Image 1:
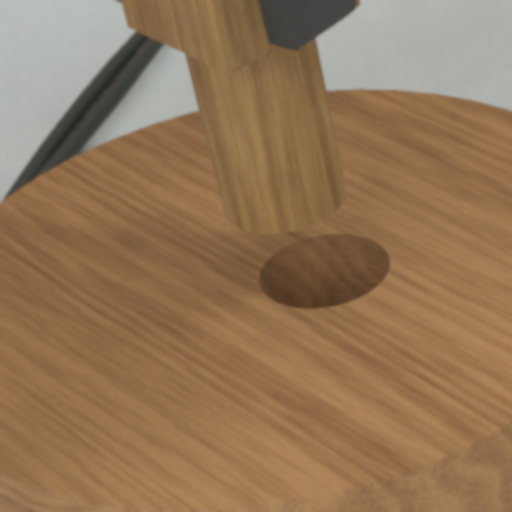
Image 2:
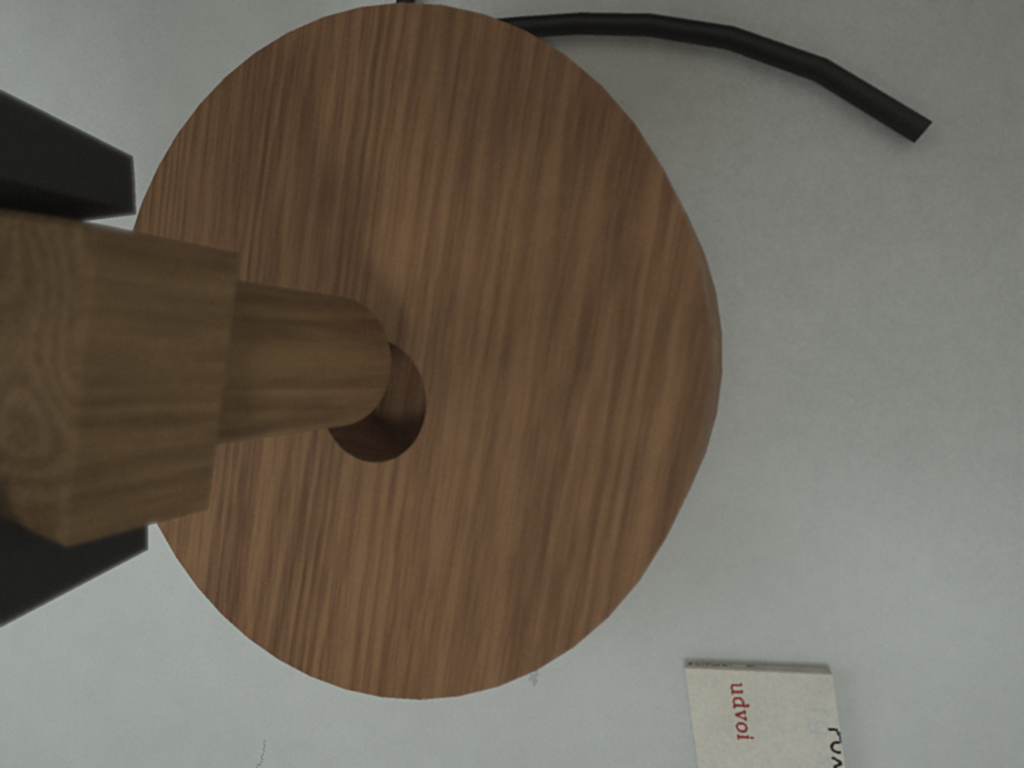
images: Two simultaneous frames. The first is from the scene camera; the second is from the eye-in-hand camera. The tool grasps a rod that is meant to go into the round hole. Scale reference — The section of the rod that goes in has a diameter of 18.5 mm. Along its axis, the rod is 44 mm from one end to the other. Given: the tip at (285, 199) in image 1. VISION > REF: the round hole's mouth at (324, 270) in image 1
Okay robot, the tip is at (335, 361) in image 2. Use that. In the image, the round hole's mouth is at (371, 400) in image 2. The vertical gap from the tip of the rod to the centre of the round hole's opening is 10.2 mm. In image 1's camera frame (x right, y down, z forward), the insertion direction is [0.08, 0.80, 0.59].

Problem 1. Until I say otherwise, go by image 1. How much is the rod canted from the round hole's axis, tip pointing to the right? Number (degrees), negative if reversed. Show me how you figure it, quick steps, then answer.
Tip at (285, 199)
30 mm back along its center line: (244, 20)
If it were straight, that would be at (249, 19)
The difference has a component of 4.2 px to the left
At about 7.16 px/mm, that's 4.2 / 7.16 = 0.6 mm
Its rear end leans asin(0.6 / 30) = 1° that way, so its tip points to the right
Answer: 1

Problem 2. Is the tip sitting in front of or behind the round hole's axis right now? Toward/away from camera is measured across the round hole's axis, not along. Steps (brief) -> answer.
Image 1: tip at (285, 199), round hole at (324, 270)
Image 2: tip at (335, 361), round hole at (371, 400)
Let g be the gap along the axis, d the offset away from image 1's camera, and s the offset to the right in image 1
s ≈ -3.6 mm
In image 1 it looks 11.5 mm out along the axis: 0.84 g + 0.55 d = 11.5
In image 2 it looks 4.2 mm out along the axis: 0.57 g - 0.64 d - 0.52 s = 4.2
Solving: g = 10.2 mm, d = 5.4 mm
Answer: Behind
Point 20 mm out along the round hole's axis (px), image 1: (302, 156)
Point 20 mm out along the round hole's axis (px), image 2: (282, 412)
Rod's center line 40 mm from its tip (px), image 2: (27, 360)
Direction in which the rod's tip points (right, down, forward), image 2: [0.38, -0.03, 0.93]
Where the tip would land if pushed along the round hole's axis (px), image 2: (376, 360)
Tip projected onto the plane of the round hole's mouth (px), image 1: (296, 256)
